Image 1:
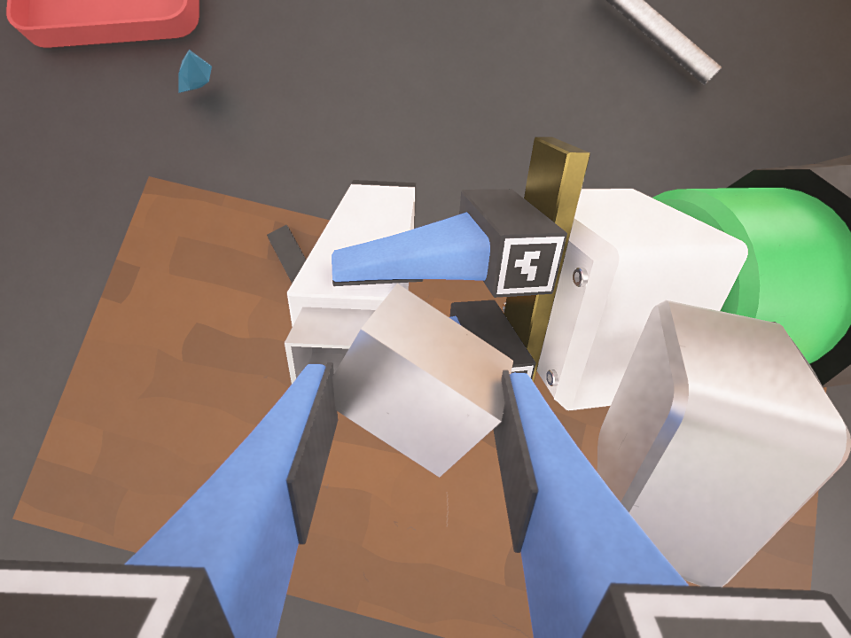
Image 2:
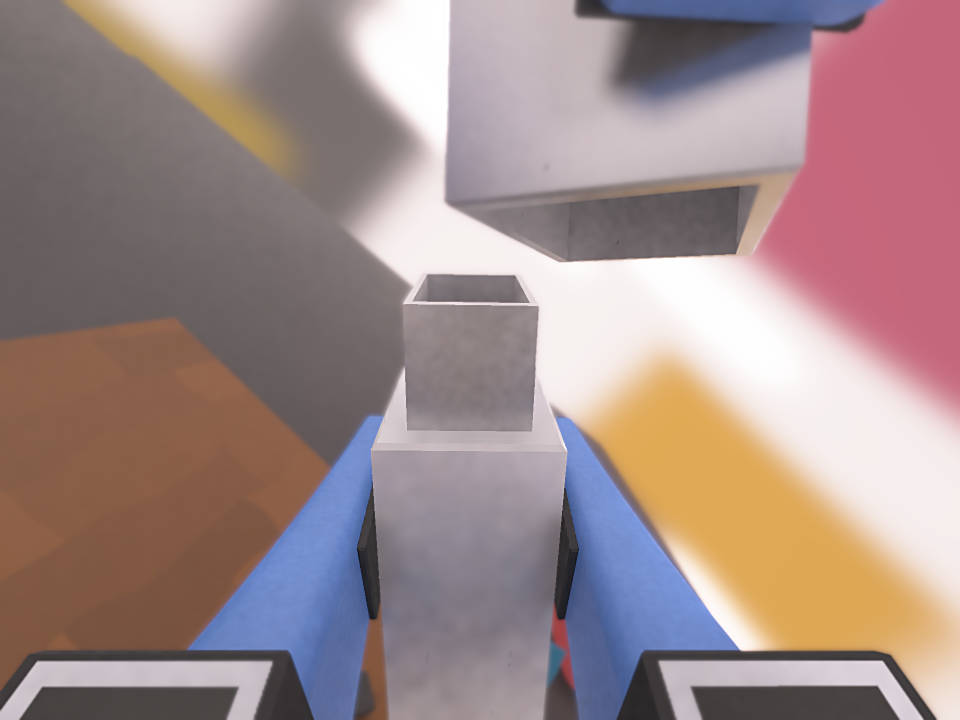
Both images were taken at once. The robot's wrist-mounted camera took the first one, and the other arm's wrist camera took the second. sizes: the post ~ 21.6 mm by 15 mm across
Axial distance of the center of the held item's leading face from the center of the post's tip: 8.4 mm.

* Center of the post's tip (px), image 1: (335, 370)
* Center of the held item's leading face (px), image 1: (430, 353)
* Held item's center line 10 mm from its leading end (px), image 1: (415, 384)
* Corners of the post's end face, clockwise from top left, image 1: (284, 342), (380, 346), (381, 395), (293, 392)
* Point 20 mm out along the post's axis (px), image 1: (314, 437)
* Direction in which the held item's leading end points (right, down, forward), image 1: [0.29, -0.50, 0.82]
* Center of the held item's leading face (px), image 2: (629, 236)
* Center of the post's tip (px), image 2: (471, 286)
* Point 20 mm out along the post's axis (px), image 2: (473, 116)
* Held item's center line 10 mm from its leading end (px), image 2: (634, 110)
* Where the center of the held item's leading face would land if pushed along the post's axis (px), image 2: (617, 335)
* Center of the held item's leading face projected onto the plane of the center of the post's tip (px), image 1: (431, 329)

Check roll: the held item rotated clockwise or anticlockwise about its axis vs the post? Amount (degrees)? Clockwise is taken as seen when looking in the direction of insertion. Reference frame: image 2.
27° clockwise

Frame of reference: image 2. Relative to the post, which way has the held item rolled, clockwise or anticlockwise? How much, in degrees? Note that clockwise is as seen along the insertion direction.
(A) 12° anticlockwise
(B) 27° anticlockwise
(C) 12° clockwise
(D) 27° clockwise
D

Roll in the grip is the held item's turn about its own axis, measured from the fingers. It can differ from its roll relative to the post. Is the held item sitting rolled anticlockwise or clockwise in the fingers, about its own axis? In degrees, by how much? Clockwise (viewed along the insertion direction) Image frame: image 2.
27° clockwise

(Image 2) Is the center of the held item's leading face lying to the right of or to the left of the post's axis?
Right

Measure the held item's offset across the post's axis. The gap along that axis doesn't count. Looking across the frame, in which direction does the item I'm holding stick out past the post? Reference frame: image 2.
To the right.

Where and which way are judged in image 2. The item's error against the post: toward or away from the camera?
Toward

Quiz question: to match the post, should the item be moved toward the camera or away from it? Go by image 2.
Away from it

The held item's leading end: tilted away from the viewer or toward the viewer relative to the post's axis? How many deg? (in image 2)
16° toward

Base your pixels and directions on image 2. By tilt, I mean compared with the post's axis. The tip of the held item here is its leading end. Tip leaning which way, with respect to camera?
Toward the camera.

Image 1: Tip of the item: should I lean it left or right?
Left.

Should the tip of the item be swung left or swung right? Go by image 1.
It should be swung left.
